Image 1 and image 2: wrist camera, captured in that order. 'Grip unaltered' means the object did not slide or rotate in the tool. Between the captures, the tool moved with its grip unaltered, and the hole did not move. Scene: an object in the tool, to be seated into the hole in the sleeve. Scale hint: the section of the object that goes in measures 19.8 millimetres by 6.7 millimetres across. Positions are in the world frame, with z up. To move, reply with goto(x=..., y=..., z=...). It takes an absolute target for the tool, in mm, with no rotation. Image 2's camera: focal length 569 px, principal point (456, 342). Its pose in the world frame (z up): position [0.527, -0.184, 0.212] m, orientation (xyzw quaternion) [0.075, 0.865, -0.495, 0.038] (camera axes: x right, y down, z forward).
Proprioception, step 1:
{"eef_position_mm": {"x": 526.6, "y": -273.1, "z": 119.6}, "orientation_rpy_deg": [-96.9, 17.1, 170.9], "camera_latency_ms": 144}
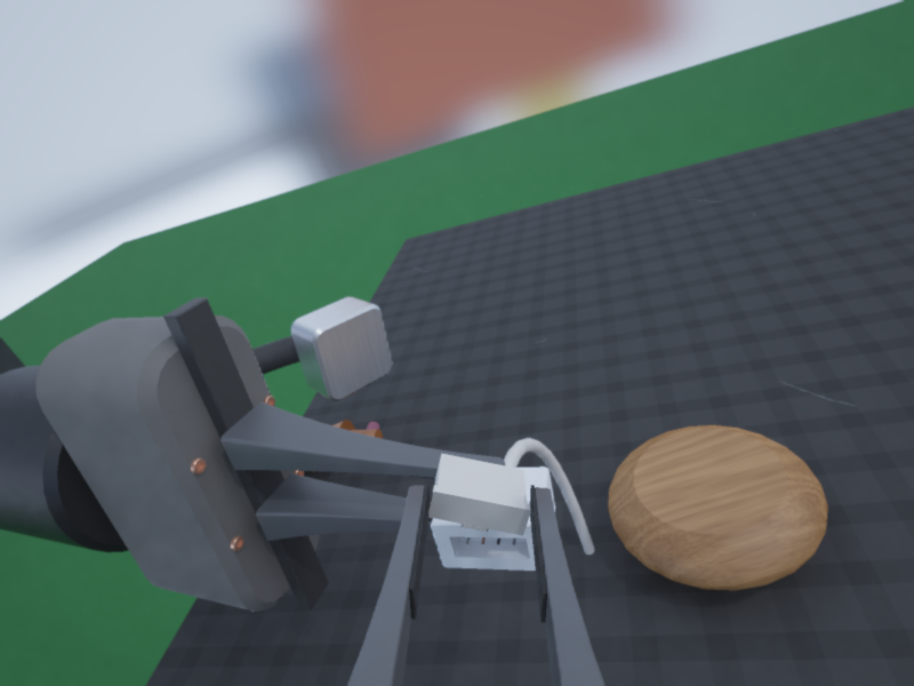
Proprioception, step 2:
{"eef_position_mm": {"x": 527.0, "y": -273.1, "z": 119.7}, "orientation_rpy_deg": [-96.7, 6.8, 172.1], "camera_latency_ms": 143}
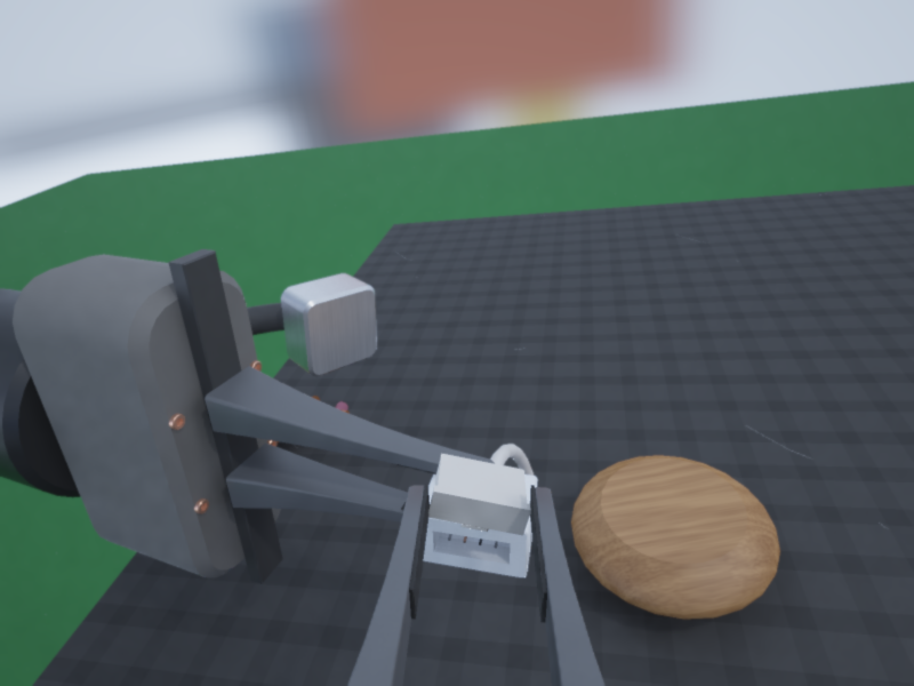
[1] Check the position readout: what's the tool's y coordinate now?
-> -273.1

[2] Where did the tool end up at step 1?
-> {"x": 526.6, "y": -273.1, "z": 119.6}

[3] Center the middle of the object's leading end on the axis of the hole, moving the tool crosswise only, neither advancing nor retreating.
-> goto(x=533.1, y=-272.3, z=93.2)
